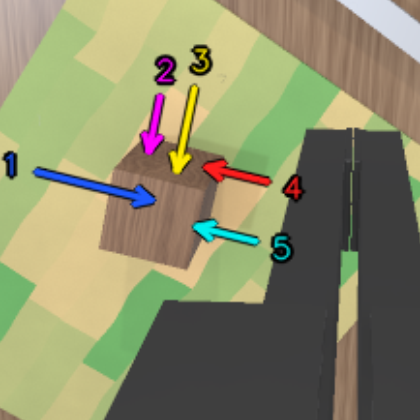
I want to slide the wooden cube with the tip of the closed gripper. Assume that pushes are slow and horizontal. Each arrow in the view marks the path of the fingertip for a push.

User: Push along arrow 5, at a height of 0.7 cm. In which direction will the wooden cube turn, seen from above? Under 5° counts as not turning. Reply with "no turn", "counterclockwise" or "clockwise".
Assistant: clockwise
